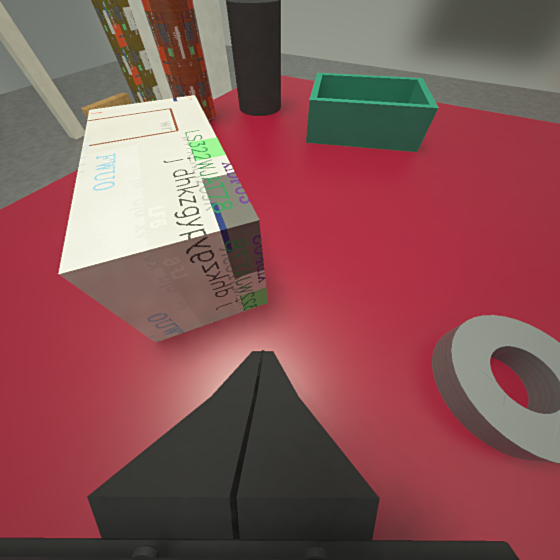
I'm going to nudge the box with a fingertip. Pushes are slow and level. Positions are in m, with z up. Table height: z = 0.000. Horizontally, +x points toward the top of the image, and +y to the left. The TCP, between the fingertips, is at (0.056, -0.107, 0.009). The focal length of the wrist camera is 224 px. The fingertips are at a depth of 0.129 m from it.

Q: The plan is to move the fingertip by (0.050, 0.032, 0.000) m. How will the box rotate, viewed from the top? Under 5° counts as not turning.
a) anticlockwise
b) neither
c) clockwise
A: b
